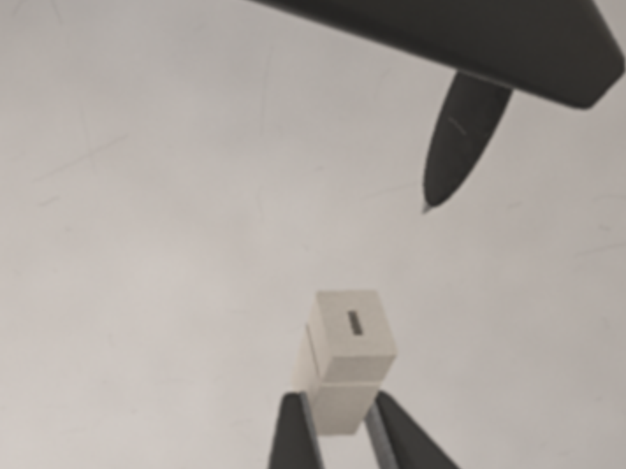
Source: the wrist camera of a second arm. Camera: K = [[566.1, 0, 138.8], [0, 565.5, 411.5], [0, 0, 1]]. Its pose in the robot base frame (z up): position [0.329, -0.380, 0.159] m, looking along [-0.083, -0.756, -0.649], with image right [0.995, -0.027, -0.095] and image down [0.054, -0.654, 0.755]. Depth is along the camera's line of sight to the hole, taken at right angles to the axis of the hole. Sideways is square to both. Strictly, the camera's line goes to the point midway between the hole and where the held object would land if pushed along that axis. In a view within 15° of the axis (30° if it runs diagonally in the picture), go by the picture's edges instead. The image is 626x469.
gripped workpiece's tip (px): [424, 206]
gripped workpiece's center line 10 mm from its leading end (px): [452, 147]
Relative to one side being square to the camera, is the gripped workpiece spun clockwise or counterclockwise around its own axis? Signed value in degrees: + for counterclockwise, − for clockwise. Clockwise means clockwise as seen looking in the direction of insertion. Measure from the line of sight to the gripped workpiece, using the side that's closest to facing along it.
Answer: 12
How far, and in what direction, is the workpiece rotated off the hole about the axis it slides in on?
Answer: 18 degrees clockwise
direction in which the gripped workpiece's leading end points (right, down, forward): [0.15, 0.33, 0.93]
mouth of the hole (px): [355, 321]
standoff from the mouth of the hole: 21.0 mm
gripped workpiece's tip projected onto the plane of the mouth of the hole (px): [374, 320]
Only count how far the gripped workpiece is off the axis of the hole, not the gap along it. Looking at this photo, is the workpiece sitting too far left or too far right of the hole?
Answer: It's sitting too far right.
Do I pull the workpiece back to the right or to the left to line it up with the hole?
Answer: left
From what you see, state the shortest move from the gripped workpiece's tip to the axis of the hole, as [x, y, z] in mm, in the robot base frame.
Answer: [-3.0, 0.0, 0.3]
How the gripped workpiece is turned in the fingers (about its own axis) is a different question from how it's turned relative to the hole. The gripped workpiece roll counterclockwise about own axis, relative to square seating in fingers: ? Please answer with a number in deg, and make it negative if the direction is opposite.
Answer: -20
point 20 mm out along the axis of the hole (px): [398, 214]
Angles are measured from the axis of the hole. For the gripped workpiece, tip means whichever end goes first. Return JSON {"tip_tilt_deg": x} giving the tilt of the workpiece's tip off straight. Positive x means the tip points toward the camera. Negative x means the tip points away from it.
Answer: {"tip_tilt_deg": -17}
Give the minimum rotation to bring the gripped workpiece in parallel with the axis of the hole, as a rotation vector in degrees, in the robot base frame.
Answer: [-16, 1, -5]
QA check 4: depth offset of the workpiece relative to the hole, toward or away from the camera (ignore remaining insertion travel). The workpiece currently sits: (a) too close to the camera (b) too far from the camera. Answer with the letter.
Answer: b
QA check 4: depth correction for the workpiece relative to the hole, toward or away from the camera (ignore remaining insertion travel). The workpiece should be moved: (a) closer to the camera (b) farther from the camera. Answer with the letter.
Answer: a
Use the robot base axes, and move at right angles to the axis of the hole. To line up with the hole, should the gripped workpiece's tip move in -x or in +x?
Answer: -x
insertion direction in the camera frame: [0.03, 0.57, 0.82]
